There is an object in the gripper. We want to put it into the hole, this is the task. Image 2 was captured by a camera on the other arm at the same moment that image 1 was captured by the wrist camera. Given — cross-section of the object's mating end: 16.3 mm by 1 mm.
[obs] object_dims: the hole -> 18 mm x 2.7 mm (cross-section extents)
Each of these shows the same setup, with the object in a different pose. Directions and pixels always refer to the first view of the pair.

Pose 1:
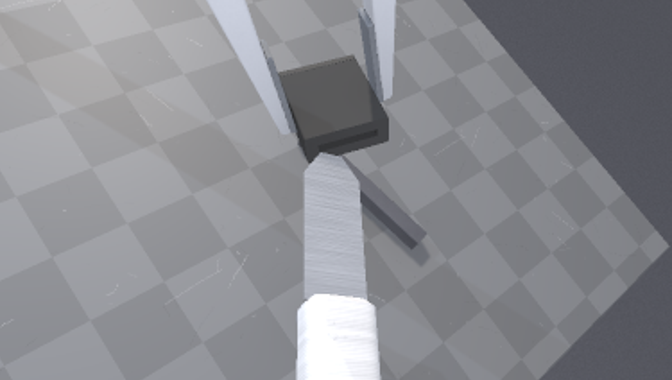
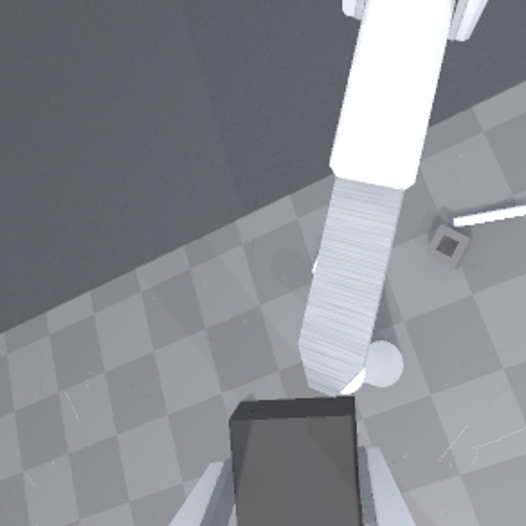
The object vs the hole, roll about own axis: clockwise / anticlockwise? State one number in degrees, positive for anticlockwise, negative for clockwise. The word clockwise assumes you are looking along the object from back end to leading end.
-25
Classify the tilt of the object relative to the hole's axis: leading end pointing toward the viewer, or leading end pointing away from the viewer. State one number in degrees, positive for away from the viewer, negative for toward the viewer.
0
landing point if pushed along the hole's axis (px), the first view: (328, 148)
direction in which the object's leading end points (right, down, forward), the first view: [-0.08, -0.84, 0.54]
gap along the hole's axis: 2.8 mm

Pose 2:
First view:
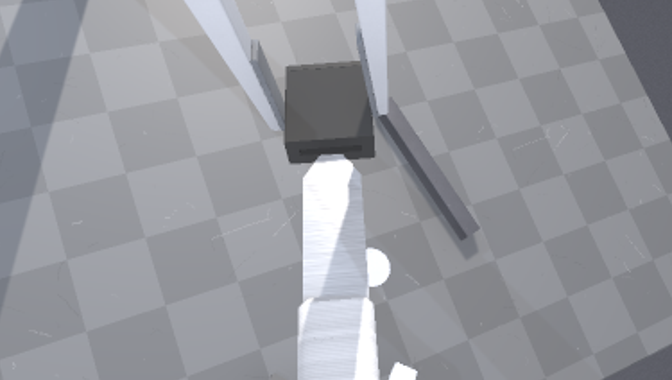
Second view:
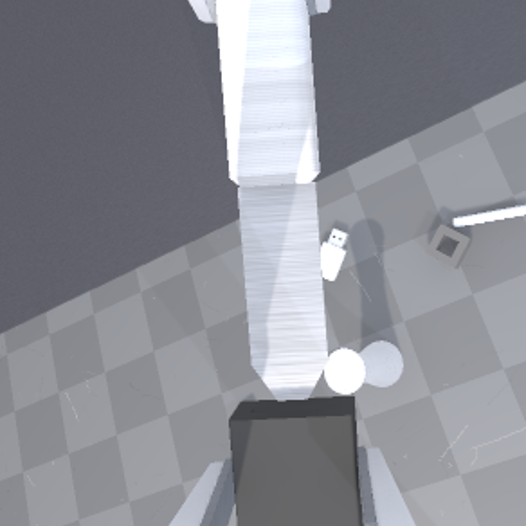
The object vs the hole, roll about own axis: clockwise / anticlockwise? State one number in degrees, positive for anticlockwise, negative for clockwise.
0
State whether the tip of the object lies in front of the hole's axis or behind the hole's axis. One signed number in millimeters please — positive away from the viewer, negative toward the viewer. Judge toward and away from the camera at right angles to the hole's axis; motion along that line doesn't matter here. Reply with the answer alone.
0.0
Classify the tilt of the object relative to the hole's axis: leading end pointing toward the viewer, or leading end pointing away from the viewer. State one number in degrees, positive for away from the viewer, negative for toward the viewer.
0
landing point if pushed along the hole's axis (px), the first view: (330, 150)
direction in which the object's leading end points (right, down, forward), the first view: [-0.08, -0.84, 0.54]
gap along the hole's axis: 1.8 mm

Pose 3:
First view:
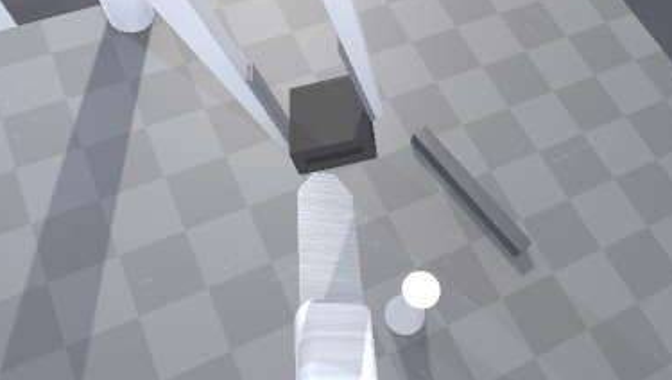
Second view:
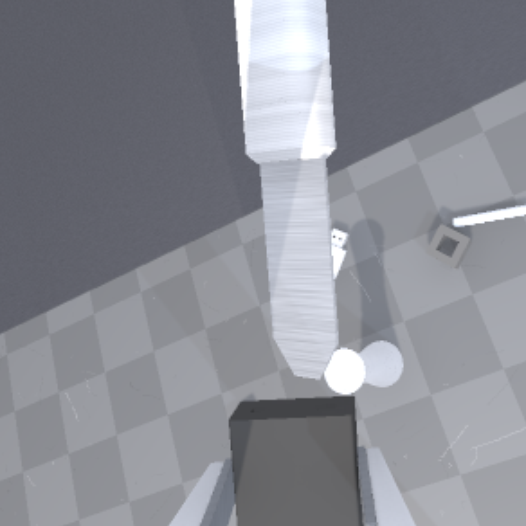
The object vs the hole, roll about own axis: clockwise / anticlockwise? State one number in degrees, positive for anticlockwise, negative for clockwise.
-27
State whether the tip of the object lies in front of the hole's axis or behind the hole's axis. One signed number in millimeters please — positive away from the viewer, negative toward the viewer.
0.7
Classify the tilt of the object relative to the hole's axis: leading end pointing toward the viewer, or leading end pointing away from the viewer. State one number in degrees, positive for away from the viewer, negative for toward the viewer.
0
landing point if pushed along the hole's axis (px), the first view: (323, 158)
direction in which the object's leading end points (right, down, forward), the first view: [-0.11, -0.78, 0.62]
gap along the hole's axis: 6.5 mm
